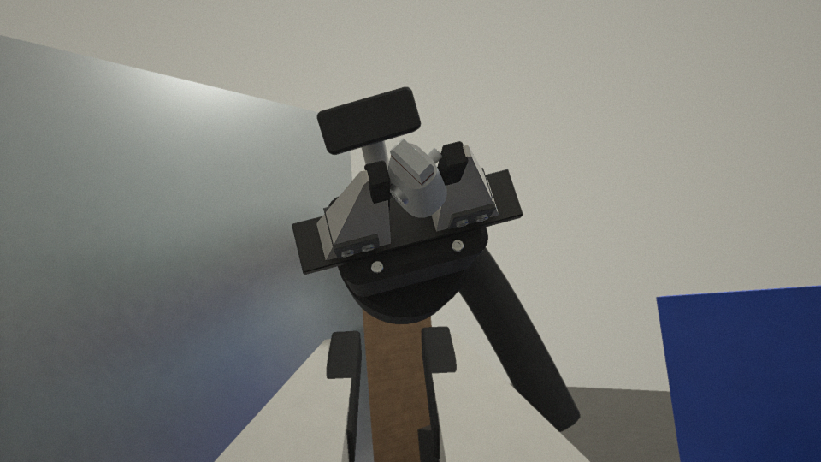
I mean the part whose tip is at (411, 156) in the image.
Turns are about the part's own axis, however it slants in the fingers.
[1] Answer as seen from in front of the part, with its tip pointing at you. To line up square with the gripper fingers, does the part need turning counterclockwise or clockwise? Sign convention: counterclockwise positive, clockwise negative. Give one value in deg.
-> -30
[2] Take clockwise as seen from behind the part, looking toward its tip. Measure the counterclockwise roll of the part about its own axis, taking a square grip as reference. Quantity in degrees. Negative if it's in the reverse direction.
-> -30
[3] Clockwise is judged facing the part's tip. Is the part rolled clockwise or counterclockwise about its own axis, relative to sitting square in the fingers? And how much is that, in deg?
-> counterclockwise, 30°
